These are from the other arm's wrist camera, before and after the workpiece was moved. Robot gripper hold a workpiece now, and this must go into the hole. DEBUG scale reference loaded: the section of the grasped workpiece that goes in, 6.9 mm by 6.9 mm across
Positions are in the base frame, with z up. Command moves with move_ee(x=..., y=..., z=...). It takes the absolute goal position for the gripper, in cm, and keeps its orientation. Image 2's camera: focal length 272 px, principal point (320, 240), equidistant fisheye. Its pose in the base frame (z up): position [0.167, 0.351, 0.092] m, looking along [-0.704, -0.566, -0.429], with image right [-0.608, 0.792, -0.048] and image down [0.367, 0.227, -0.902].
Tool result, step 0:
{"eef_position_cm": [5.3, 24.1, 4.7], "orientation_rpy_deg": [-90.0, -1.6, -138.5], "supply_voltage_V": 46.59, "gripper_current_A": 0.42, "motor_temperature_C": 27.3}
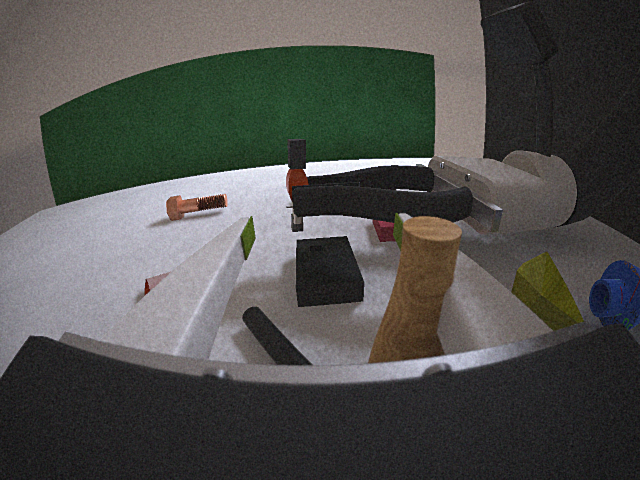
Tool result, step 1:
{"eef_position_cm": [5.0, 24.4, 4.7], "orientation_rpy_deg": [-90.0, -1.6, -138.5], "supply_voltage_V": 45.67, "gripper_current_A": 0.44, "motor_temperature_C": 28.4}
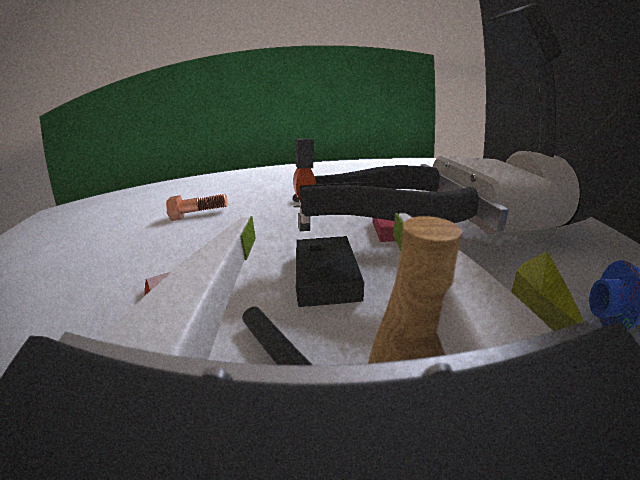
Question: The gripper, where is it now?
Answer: [5.0, 24.4, 4.7]
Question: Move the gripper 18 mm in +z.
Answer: move_ee(x=5.0, y=24.4, z=6.5)
